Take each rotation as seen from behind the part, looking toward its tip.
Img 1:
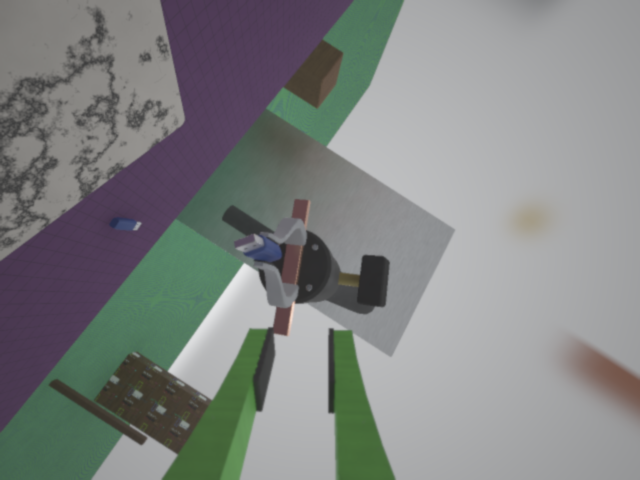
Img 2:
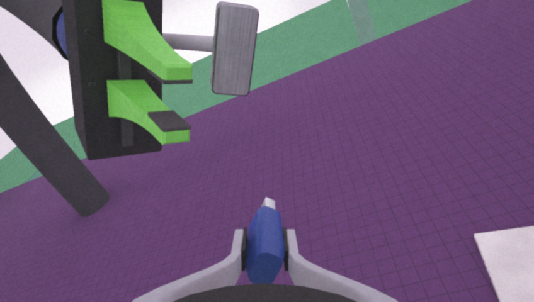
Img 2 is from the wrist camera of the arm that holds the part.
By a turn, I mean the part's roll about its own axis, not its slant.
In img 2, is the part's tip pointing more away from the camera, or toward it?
Away

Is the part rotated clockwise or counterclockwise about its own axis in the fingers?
Clockwise

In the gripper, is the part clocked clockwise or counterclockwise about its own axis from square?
Clockwise
